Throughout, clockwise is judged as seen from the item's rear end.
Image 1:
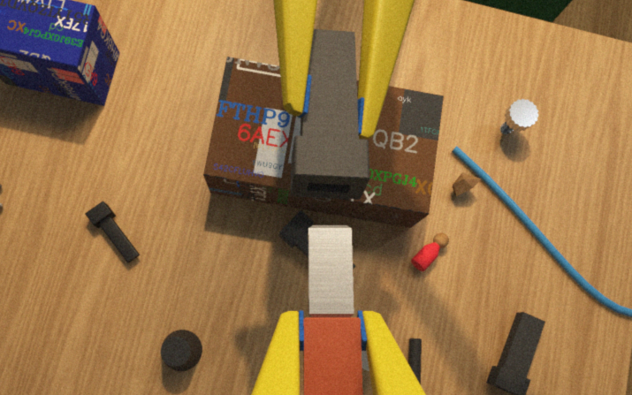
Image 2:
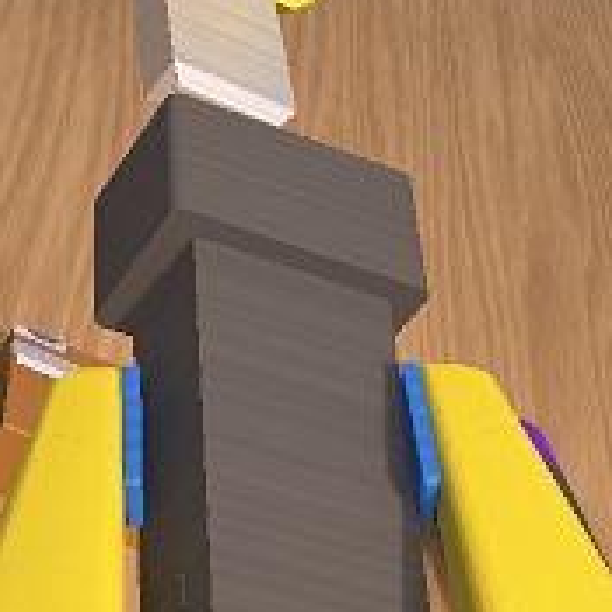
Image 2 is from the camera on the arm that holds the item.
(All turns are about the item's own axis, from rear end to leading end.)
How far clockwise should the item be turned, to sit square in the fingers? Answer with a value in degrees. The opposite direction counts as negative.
-26.7
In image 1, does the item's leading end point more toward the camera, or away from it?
Toward
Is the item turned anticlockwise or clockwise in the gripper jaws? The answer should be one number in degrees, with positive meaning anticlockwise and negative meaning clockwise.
-26.7
